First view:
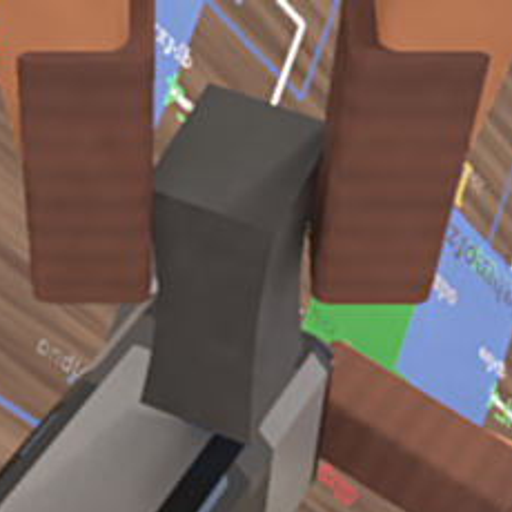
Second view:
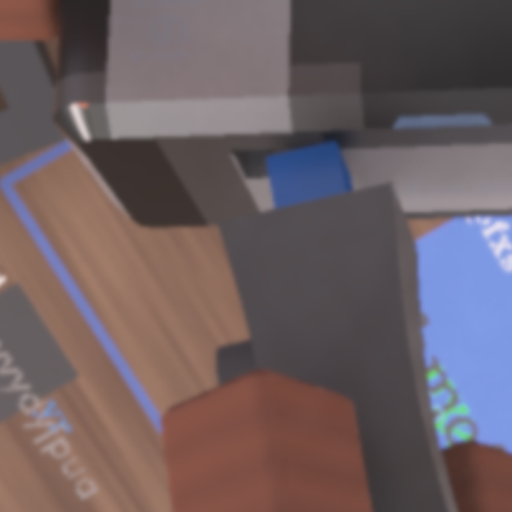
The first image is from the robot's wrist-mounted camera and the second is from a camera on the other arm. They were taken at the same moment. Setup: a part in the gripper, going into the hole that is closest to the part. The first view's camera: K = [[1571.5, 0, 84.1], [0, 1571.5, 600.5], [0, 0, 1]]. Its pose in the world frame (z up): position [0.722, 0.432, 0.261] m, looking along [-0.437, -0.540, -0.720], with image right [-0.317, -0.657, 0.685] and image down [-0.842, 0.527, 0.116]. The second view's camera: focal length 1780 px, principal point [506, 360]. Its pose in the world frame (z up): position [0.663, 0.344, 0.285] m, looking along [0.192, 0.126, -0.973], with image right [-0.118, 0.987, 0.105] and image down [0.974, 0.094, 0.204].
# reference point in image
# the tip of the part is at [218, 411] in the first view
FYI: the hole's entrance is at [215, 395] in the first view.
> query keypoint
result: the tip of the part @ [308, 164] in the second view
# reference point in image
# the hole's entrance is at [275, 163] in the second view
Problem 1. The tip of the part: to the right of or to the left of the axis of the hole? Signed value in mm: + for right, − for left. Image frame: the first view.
0.4

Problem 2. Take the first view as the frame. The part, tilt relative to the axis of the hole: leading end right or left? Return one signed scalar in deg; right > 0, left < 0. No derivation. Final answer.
0

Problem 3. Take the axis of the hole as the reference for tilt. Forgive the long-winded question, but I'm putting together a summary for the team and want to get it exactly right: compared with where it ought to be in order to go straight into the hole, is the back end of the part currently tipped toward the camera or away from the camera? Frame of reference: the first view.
Toward

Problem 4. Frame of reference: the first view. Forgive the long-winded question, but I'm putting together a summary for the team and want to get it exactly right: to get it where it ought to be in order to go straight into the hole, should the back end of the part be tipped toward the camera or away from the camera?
Away

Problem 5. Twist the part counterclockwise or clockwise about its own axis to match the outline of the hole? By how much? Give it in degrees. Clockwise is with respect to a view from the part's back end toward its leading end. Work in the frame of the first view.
clockwise, 3 degrees

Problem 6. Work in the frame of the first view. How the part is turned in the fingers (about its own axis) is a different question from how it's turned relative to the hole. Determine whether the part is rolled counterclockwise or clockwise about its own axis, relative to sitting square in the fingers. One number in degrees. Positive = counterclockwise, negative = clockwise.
-25

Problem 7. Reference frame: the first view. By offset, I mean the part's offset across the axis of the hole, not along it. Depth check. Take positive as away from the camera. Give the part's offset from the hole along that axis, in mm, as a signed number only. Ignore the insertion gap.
-2.7

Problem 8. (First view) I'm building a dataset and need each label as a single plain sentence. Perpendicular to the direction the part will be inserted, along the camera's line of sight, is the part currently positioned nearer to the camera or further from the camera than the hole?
It is positioned nearer to the camera.
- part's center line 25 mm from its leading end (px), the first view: [237, 200]
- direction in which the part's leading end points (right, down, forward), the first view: [0.02, 0.49, 0.87]
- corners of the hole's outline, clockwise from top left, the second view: [231, 150], [305, 148], [317, 176], [246, 179]
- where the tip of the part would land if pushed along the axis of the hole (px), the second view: [308, 153]
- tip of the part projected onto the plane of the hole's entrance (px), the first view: [218, 418]
